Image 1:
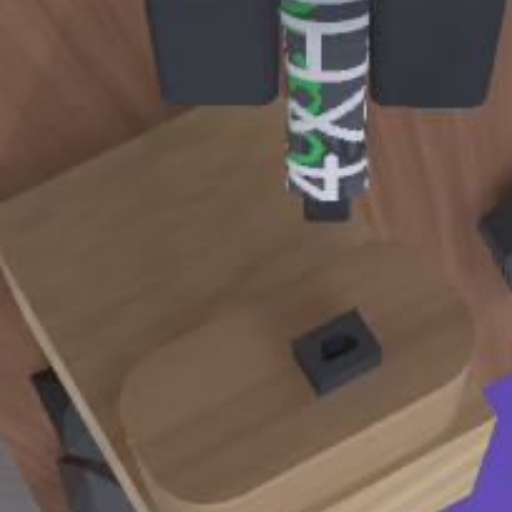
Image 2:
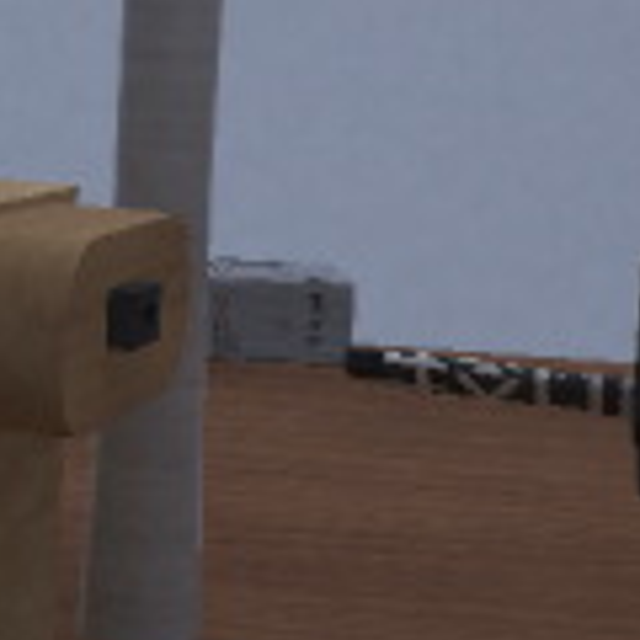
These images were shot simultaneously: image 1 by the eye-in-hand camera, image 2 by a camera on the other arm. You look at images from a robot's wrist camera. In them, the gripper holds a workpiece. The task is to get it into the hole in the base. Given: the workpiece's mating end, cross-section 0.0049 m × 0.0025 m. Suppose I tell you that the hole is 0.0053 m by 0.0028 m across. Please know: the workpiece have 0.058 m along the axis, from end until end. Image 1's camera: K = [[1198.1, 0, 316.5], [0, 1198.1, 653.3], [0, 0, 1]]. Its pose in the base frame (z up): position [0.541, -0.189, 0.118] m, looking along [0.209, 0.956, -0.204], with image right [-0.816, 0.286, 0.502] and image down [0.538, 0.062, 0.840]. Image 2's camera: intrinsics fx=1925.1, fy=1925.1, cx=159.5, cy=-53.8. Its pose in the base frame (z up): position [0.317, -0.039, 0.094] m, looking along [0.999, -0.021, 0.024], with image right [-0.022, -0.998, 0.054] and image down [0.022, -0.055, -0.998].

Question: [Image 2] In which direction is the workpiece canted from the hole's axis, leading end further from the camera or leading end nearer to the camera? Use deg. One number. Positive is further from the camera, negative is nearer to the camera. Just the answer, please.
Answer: 0
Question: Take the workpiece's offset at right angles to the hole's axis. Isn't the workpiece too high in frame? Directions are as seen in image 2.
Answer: No
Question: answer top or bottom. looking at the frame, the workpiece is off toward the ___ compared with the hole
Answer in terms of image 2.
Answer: bottom
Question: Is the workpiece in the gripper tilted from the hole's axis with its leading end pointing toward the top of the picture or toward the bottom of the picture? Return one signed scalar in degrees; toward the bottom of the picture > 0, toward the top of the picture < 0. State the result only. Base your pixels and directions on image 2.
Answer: -1
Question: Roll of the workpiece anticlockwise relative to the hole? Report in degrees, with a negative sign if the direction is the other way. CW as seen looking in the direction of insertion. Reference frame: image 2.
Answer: -31
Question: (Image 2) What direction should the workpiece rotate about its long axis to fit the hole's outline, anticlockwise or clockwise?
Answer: Anticlockwise
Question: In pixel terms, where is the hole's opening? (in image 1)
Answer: [337, 345]
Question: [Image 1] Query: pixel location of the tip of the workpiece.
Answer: [327, 214]
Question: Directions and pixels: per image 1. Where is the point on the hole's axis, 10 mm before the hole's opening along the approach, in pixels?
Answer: [338, 304]
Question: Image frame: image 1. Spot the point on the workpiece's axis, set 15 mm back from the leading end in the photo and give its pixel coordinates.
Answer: [327, 119]
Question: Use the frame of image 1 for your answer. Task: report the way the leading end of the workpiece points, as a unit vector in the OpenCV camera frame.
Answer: [0.01, 0.24, 0.97]
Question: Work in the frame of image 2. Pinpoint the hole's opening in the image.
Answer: [148, 316]
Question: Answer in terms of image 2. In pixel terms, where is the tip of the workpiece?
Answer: [346, 363]
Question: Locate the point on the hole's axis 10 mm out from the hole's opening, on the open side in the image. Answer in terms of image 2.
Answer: [228, 325]
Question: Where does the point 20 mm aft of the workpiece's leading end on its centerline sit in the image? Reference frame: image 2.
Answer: [519, 385]
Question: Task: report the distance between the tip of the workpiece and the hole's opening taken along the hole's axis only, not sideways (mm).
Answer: 24.5
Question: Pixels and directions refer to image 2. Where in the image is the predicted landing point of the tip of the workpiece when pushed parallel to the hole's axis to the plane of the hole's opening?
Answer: [147, 340]
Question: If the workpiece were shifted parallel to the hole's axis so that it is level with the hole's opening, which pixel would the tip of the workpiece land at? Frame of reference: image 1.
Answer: [325, 328]
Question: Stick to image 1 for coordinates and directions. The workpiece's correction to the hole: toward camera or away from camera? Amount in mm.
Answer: Toward camera, 2.4 mm.
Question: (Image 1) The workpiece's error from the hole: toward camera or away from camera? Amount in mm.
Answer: Away from camera, 2.4 mm.
